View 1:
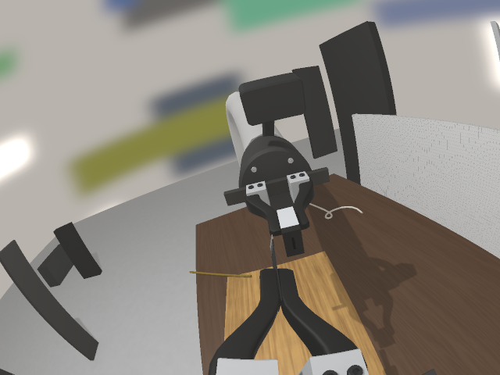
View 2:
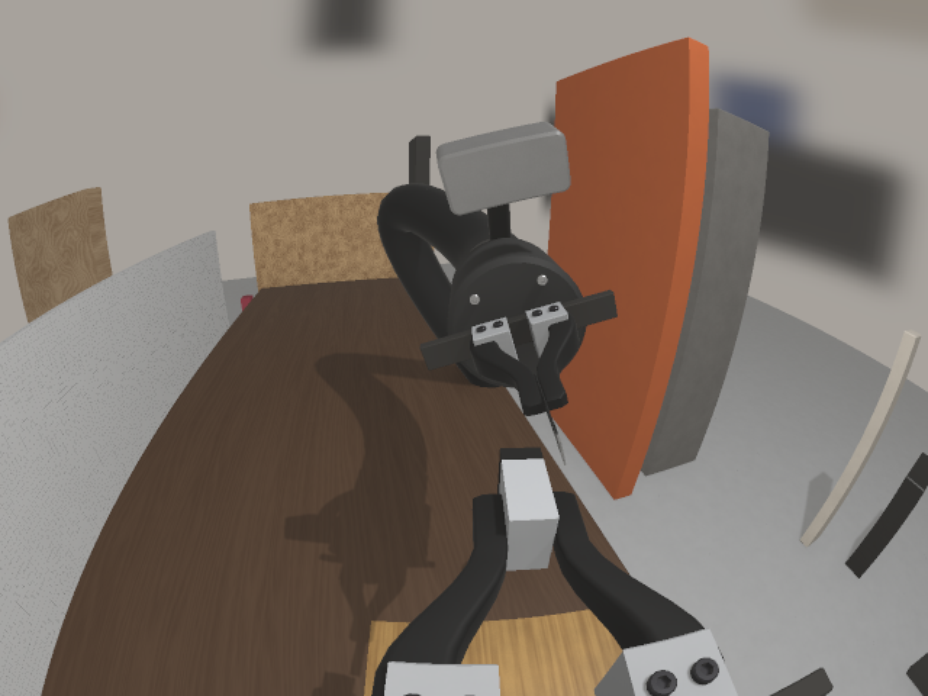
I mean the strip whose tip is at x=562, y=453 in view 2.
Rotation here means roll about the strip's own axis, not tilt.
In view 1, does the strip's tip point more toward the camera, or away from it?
Away

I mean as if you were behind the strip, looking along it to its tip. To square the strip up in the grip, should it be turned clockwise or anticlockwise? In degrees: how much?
0°
